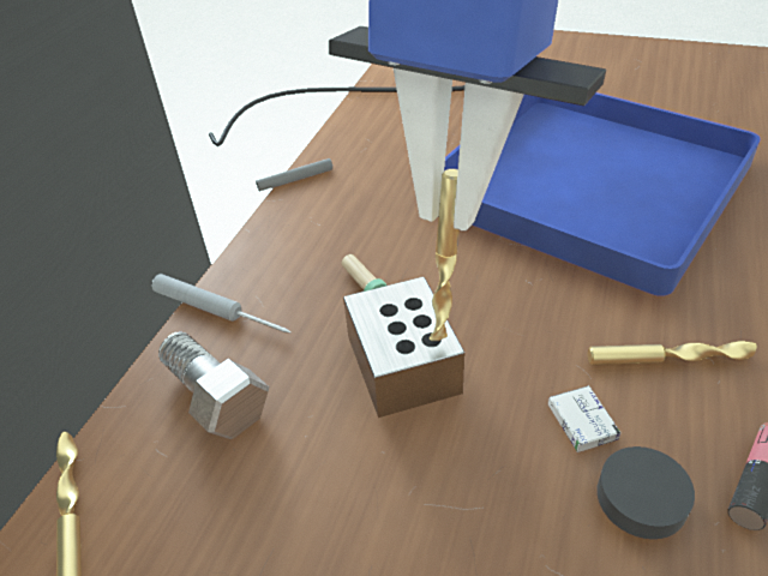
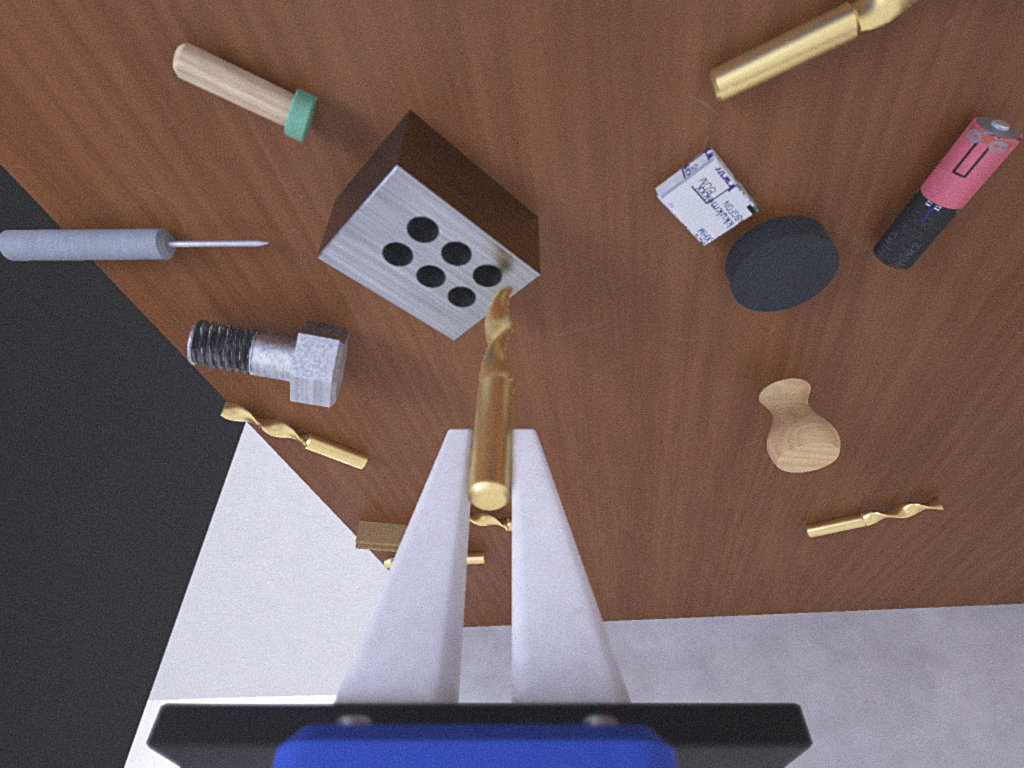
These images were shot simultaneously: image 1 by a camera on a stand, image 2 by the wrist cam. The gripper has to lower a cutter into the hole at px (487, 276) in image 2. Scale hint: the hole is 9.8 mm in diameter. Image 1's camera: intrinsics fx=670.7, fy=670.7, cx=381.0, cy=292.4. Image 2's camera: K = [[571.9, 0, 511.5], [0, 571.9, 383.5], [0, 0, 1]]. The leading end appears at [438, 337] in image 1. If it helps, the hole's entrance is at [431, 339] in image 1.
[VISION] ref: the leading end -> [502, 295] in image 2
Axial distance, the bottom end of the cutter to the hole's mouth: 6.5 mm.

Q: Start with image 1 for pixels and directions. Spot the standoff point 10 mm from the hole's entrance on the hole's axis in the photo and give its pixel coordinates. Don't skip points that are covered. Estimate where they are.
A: [431, 325]
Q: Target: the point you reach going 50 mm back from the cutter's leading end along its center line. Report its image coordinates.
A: [447, 243]
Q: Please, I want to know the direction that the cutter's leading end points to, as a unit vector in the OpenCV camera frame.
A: [-0.03, 0.84, 0.54]
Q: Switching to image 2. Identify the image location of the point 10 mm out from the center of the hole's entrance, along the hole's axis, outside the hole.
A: [486, 297]
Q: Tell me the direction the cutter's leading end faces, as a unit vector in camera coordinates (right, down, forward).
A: [0.02, -0.65, 0.76]
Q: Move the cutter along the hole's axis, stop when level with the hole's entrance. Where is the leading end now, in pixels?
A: [502, 281]
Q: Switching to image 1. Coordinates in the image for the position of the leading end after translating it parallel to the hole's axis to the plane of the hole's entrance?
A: [438, 346]
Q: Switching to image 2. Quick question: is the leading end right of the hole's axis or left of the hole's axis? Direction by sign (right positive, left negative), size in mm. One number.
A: 5.0
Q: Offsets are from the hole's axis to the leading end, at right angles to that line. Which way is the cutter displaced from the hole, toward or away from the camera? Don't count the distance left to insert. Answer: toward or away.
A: away
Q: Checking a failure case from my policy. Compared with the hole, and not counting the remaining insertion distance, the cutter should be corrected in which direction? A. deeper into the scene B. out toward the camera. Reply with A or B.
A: B
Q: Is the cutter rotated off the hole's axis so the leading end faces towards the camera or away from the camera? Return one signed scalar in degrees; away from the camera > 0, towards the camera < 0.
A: 11
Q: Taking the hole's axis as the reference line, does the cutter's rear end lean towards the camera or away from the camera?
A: towards
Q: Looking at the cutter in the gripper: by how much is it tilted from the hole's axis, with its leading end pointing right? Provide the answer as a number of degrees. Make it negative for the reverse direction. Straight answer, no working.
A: 2
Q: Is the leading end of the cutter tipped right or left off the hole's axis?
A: right
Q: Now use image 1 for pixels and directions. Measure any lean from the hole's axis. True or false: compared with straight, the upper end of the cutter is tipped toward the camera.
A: False
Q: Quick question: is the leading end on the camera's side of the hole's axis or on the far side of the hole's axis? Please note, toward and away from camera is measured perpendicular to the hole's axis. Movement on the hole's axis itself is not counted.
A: camera's side
